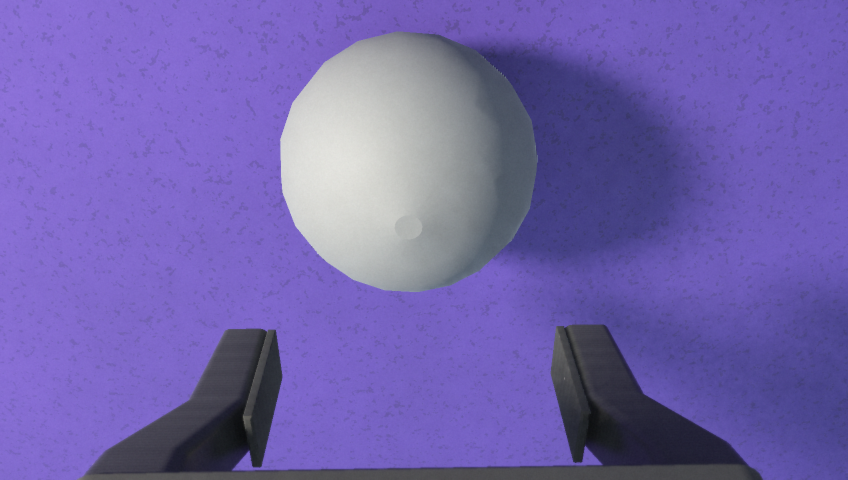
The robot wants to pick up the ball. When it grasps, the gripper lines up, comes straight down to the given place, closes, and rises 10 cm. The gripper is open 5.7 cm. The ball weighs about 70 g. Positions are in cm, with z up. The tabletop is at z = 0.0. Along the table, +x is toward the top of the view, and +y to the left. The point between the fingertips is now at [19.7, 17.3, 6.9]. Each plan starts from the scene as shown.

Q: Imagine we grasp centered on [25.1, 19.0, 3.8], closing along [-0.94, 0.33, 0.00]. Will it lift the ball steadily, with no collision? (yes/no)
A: no

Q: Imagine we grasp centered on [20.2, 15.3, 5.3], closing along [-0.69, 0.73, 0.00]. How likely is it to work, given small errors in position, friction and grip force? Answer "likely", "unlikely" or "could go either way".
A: unlikely

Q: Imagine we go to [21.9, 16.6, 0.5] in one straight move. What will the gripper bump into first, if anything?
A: The ball

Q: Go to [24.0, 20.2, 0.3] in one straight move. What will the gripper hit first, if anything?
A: The ball
